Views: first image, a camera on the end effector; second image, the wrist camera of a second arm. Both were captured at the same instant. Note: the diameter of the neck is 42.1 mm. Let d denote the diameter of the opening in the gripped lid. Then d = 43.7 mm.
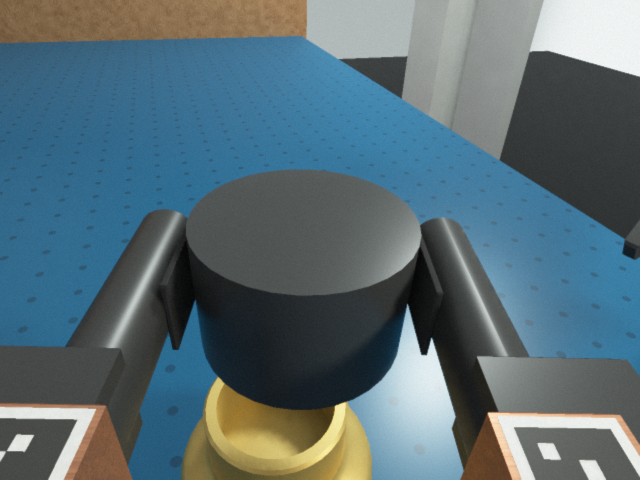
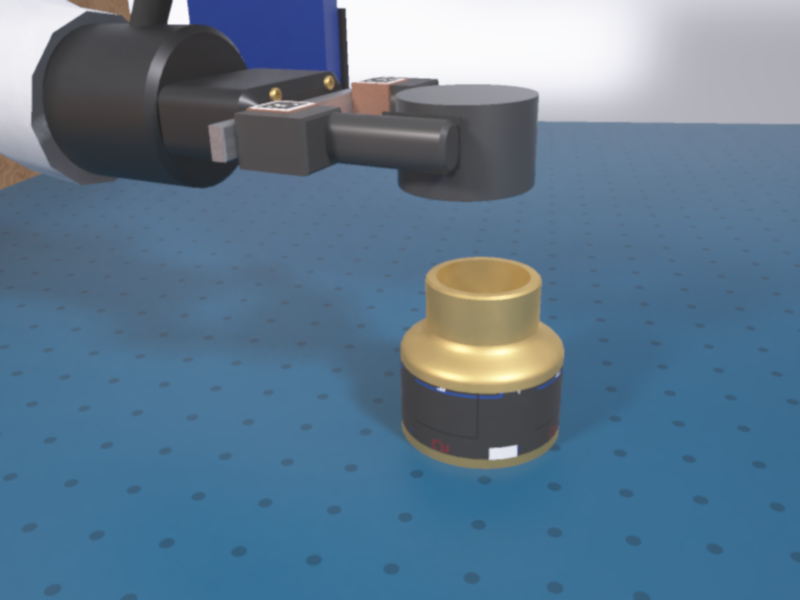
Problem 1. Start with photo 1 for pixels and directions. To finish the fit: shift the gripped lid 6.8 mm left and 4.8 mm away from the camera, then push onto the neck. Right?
Yes. It's already straight, so go ahead.
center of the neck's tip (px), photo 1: [276, 401]
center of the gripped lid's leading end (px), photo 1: [301, 325]
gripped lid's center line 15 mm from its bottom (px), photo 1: [303, 276]
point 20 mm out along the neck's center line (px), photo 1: [274, 354]
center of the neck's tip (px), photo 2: [483, 275]
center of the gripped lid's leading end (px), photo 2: [465, 183]
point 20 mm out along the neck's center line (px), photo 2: [484, 223]
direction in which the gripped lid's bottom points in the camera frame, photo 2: [0.02, 0.92, 0.39]
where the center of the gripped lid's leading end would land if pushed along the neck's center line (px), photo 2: [464, 280]
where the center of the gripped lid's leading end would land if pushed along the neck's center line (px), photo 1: [300, 415]
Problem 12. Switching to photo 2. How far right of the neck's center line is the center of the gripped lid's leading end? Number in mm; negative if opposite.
-6.8
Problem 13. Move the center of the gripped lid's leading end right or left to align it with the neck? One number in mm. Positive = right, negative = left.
6.8
